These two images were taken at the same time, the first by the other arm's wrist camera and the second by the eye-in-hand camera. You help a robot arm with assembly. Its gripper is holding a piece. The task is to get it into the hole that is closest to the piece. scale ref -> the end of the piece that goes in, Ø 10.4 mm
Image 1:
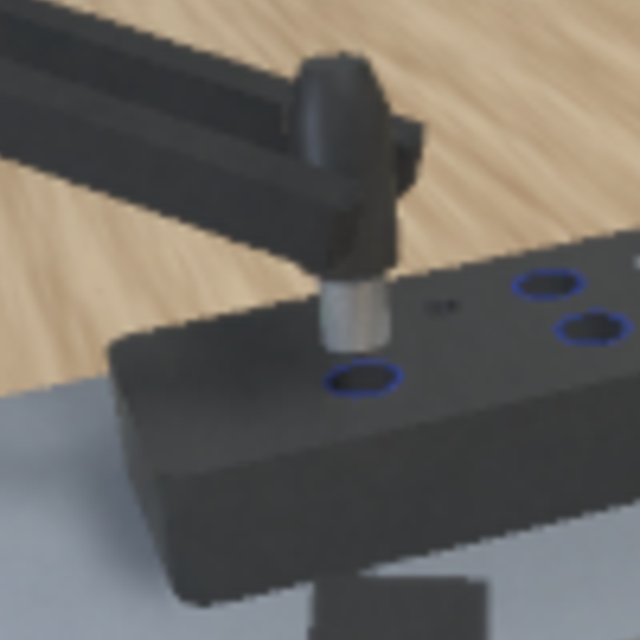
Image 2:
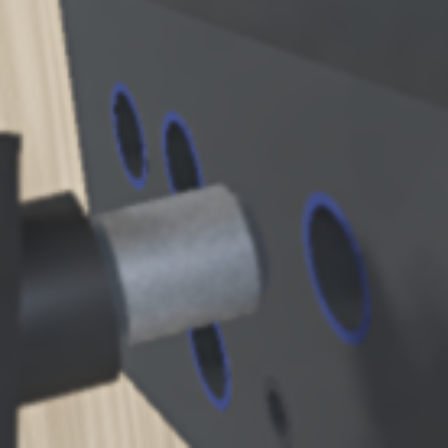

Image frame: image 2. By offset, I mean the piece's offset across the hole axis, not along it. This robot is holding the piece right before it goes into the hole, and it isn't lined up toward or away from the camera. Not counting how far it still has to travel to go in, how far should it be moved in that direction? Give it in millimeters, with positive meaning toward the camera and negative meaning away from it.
-2 mm
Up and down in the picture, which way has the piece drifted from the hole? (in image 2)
Up
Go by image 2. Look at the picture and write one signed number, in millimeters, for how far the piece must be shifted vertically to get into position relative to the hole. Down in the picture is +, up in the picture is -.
+3 mm
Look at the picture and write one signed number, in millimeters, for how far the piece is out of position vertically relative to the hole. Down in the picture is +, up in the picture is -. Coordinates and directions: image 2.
-3 mm
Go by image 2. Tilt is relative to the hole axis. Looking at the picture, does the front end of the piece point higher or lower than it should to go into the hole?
higher
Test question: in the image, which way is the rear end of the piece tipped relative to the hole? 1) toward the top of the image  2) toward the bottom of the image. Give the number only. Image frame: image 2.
2
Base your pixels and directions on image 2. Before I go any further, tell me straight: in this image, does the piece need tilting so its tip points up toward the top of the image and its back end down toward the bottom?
No
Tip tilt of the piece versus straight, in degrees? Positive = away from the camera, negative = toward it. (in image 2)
-3°
